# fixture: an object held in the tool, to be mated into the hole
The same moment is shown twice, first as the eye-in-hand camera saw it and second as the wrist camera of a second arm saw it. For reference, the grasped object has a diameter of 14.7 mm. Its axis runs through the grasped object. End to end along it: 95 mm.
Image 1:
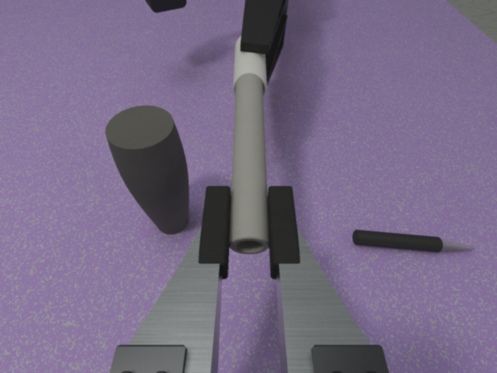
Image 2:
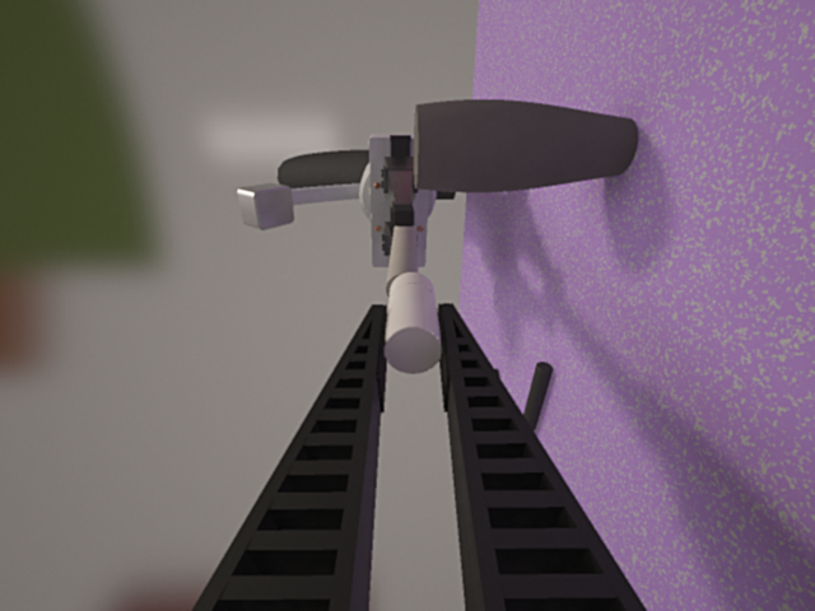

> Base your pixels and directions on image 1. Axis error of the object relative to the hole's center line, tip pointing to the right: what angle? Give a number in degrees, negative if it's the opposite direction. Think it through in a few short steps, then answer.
Tip at (249, 85)
50 mm back along its center line: (249, 153)
If it were straight, that would be at (248, 152)
The difference has a component of 0.3 px to the right
At about 2.23 px/mm, that's 0.3 / 2.23 = 0.1 mm
Its rear end leans asin(0.1 / 50) = 0° that way
Answer: 0

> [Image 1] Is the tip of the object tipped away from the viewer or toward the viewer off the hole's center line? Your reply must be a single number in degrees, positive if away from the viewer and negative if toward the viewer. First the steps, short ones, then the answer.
Tip at (249, 85)
50 mm back along its center line: (249, 153)
If it were straight, that would be at (248, 152)
The difference has a component of 0.4 px away from the viewer
At about 1.51 px/mm, that's 0.4 / 1.51 = 0.3 mm
Its rear end leans asin(0.3 / 50) = 0° that way
Answer: 0

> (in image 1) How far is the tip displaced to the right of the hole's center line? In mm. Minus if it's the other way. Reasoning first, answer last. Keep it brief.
Tip at (249, 85), hole at (249, 89)
Gap along the axis ≈ 1.6 mm
Pushed straight in, it lands at (249, 83)
Its miss has a component of 0.8 px to the left
Scale that way ≈ 1.79 px/mm
Offset = 0.8 / 1.79 = 0.4 mm
Answer: -0.4

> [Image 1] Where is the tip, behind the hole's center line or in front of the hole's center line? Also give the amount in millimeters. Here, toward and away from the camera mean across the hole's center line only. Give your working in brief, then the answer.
Image 1: tip at (249, 85), hole at (249, 89)
Image 2: tip at (402, 289), hole at (412, 292)
Let g be the gap along the axis, d the offset away from image 1's camera, and s the offset to the right in image 1
s ≈ -0.4 mm
In image 1 it looks -2.5 mm out along the axis: 0.59 g + 0.81 d = -2.5
In image 2 it looks -4.2 mm across the axis (right is positive): 1.0 d - 0.04 s = -4.2
Solving: g = 1.6 mm, d = -4.2 mm
Answer: in front, 4.2 mm
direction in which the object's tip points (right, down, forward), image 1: [0.00, -0.81, 0.58]
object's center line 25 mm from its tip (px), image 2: (403, 268)
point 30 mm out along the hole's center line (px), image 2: (411, 266)
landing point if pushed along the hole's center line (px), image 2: (402, 291)
